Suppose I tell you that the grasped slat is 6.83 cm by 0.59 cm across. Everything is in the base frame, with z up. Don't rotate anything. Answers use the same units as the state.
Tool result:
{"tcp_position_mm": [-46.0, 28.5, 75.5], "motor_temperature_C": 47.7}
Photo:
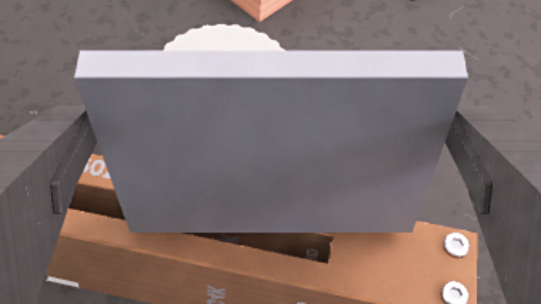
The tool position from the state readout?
[-46.0, 28.5, 75.5]
